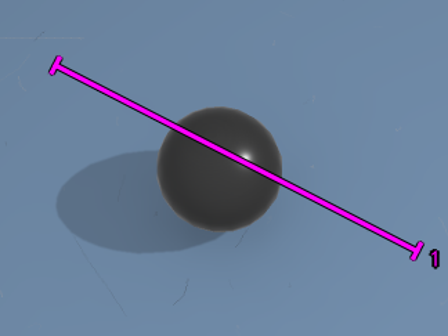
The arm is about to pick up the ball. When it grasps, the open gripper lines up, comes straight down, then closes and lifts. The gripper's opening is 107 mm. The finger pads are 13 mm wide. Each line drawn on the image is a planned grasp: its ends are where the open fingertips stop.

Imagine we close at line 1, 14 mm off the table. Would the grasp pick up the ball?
Yes
